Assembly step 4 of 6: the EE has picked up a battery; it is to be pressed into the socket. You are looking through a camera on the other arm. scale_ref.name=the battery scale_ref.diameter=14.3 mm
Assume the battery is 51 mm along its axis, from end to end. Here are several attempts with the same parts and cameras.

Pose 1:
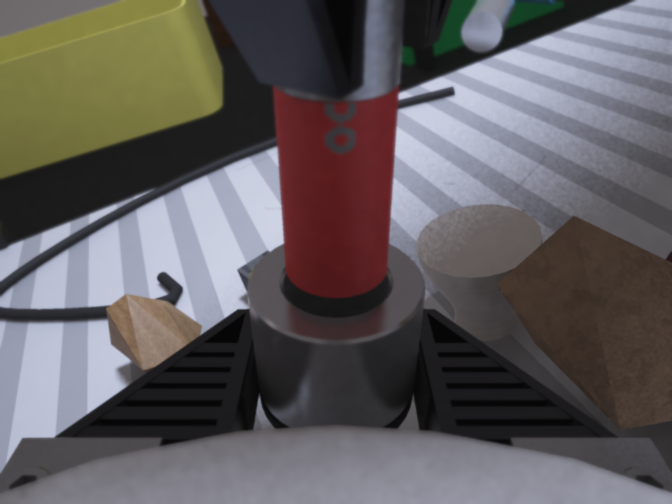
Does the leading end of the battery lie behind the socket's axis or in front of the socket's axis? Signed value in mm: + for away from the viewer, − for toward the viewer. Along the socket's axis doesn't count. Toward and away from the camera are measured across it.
0
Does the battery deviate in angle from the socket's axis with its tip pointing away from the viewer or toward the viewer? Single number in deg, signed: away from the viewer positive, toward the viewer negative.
+0.1
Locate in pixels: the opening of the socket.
(336,279)

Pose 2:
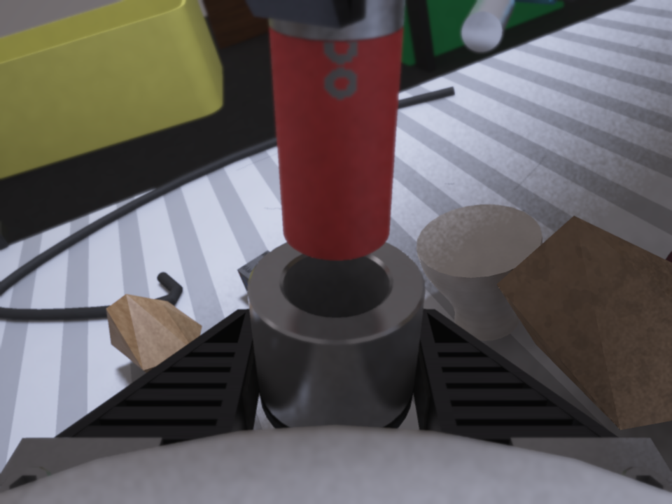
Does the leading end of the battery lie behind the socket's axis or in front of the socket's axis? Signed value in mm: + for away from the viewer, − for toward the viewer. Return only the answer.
0
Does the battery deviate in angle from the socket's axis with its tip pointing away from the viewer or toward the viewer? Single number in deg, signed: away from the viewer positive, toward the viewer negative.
0.0
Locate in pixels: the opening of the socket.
(336,279)

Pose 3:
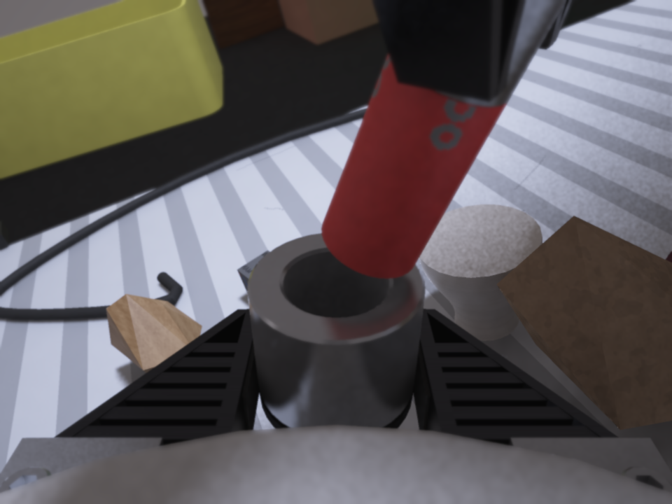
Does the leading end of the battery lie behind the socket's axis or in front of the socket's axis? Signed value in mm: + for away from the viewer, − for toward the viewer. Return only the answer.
+2
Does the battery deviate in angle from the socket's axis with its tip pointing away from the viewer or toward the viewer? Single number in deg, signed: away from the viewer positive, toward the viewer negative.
+6.2
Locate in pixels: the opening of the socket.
(336,279)

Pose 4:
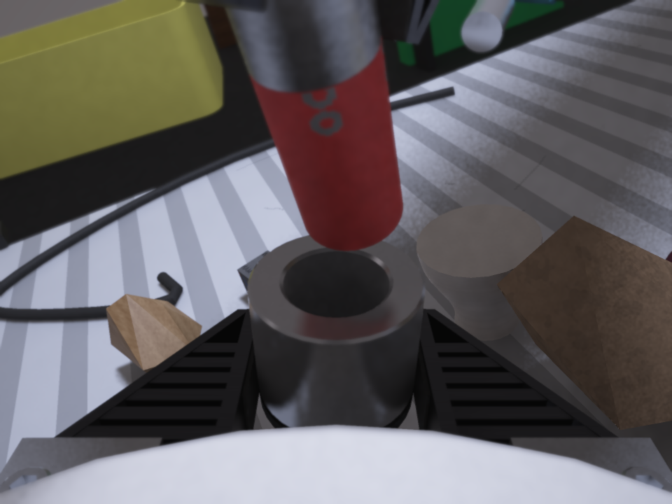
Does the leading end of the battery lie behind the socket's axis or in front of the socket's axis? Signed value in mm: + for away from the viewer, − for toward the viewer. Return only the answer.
+5
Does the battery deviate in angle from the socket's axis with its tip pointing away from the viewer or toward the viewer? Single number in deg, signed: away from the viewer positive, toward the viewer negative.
+18.5
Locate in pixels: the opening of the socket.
(336,279)

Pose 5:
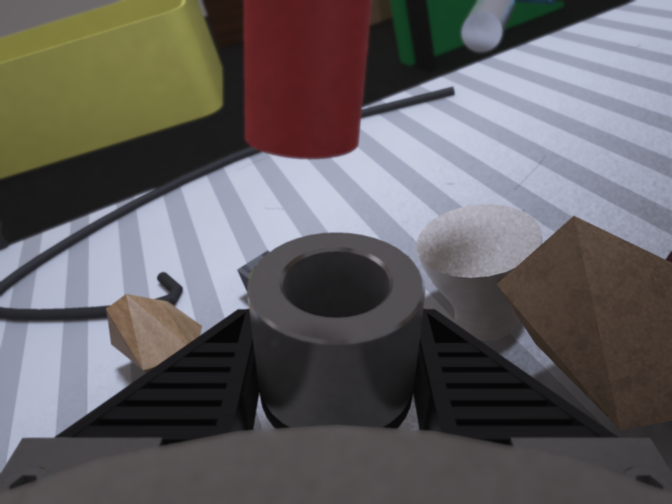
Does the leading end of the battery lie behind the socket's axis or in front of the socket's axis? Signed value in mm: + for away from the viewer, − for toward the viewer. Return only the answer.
+3
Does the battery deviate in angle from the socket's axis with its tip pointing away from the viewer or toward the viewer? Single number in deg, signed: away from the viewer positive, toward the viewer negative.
-6.8
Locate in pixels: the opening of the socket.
(336,279)

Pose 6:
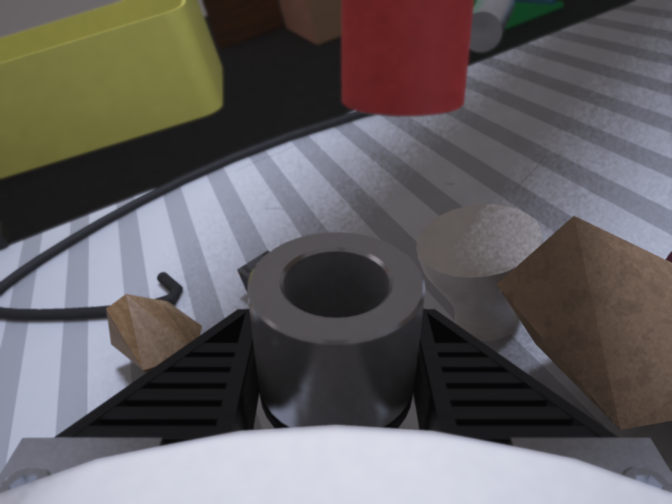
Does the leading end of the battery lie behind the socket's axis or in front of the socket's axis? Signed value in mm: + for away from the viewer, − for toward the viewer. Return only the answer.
+2
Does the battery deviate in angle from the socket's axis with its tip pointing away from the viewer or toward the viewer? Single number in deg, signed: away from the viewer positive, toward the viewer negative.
-8.4
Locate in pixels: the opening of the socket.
(336,279)

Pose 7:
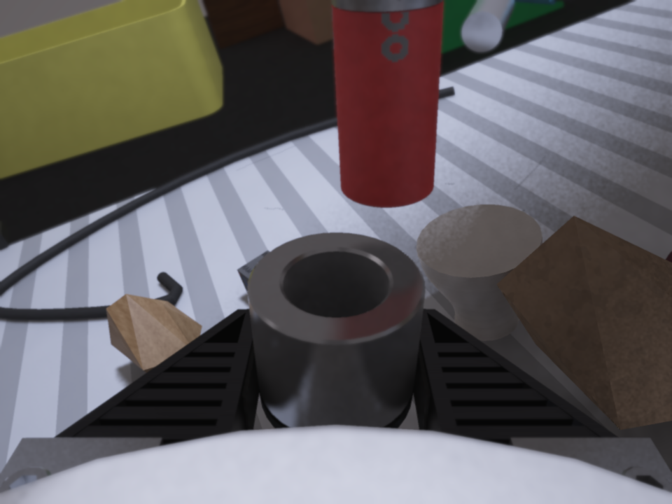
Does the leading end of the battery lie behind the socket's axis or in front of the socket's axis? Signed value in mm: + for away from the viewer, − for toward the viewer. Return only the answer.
+14
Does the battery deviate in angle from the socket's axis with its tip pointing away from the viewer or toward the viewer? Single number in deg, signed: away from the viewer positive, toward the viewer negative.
-1.7
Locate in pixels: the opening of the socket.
(336,279)

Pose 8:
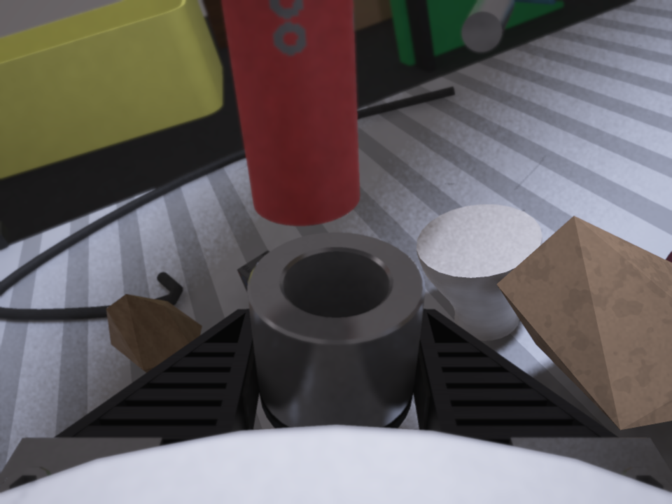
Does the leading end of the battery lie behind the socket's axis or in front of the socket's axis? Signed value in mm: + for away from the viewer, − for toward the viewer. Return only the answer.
+3
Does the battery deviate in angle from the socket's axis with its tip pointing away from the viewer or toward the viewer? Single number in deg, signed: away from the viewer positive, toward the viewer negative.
-1.9
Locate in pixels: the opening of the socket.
(336,279)
